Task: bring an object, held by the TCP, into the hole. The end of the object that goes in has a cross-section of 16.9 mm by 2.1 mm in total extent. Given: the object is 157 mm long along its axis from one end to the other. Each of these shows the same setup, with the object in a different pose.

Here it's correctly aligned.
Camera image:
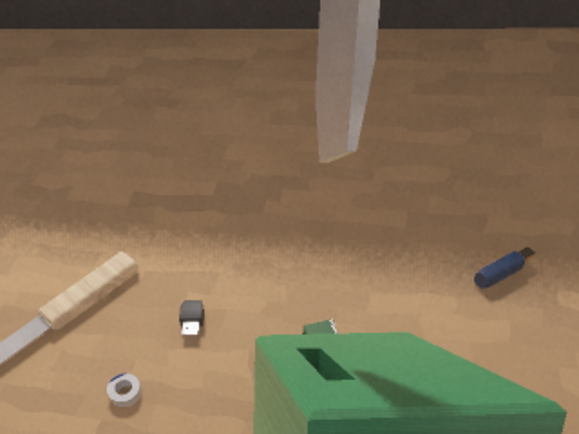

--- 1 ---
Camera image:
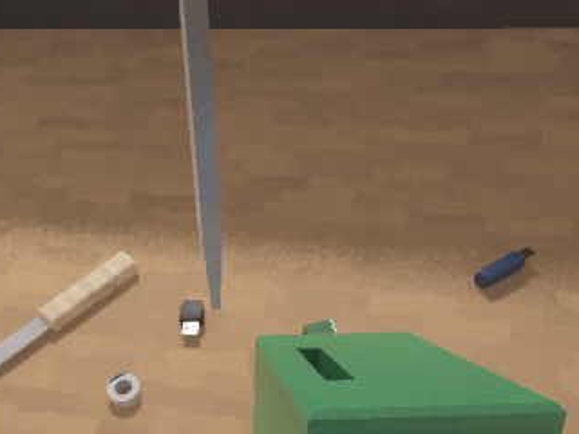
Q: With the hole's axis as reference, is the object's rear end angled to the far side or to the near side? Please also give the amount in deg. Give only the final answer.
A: near side, 12 degrees
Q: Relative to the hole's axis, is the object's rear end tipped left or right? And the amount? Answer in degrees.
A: left, 2 degrees
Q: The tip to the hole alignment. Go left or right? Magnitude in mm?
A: right, 15.2 mm
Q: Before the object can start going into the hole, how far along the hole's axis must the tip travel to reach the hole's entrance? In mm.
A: 9.7 mm

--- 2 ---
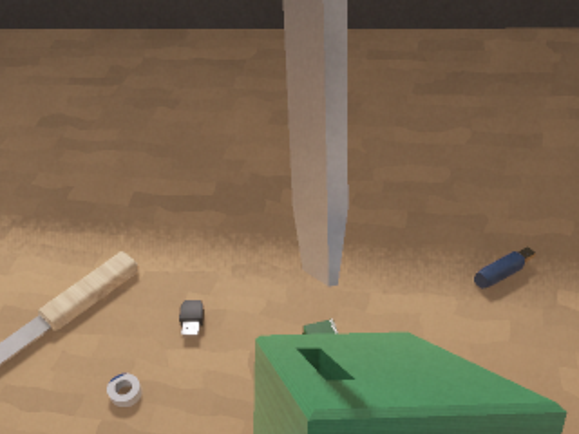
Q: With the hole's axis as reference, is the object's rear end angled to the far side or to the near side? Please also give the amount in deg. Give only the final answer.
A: near side, 5 degrees
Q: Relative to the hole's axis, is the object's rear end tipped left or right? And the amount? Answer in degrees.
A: left, 5 degrees
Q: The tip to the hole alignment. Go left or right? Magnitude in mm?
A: right, 1.2 mm
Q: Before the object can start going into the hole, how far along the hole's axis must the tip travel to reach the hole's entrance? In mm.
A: 12.0 mm

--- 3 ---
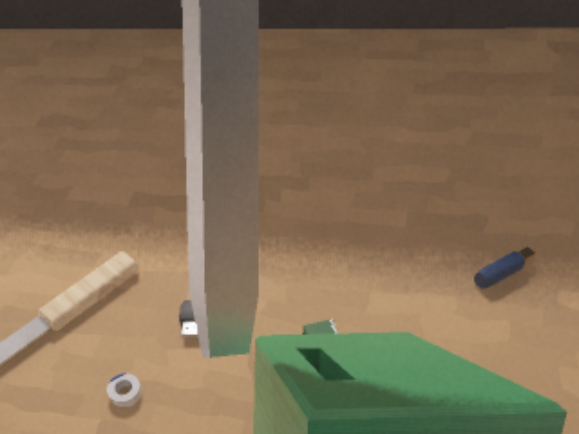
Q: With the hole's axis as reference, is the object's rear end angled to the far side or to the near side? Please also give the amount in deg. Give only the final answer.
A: far side, 11 degrees
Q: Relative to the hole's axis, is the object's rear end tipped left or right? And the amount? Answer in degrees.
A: left, 2 degrees
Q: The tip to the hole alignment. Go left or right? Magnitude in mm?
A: right, 13.1 mm
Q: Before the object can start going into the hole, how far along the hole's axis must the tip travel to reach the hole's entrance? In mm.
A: 1.5 mm

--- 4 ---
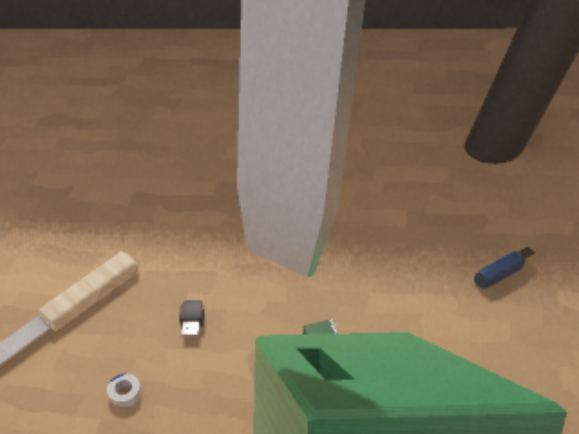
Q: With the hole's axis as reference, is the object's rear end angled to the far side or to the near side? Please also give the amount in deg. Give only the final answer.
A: near side, 14 degrees
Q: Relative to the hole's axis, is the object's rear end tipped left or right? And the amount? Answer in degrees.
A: right, 3 degrees
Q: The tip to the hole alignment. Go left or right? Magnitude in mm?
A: right, 6.6 mm
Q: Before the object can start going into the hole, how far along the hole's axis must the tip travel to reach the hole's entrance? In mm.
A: 13.4 mm

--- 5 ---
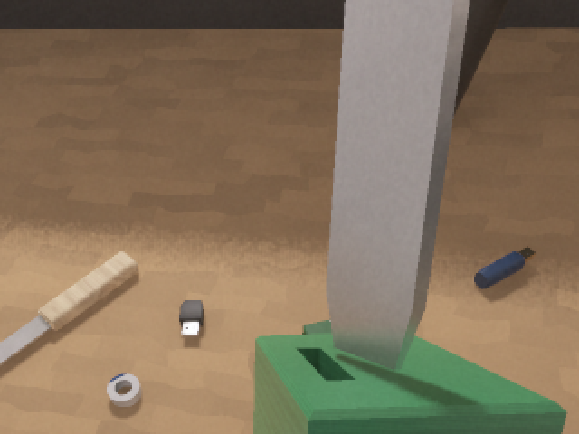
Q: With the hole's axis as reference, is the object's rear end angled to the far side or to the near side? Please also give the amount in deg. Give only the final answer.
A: near side, 3 degrees
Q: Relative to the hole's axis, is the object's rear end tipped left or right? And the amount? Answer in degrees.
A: 0 degrees
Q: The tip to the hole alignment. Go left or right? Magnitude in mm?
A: left, 5.8 mm
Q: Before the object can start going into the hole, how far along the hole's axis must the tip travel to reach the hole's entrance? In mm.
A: 0.8 mm

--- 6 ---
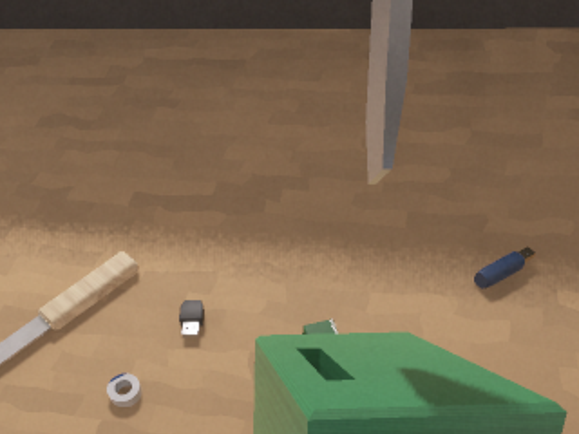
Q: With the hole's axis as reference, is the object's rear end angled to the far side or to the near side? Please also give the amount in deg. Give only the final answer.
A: far side, 4 degrees
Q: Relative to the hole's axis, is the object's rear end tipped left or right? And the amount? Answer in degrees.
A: left, 2 degrees
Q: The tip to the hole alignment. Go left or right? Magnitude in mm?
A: left, 5.3 mm
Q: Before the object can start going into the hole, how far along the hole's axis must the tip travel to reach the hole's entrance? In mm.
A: 23.4 mm

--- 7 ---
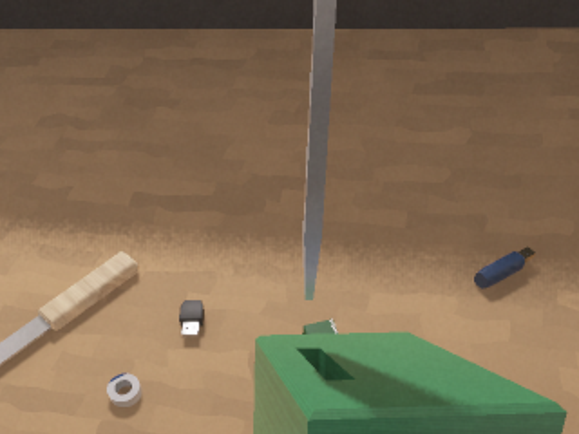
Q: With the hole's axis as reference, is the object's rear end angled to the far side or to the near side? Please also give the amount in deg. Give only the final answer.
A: 0 degrees
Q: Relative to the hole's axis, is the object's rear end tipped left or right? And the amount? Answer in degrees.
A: 0 degrees
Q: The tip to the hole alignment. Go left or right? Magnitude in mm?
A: right, 2.6 mm
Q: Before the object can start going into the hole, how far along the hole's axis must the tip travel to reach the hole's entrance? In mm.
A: 8.8 mm
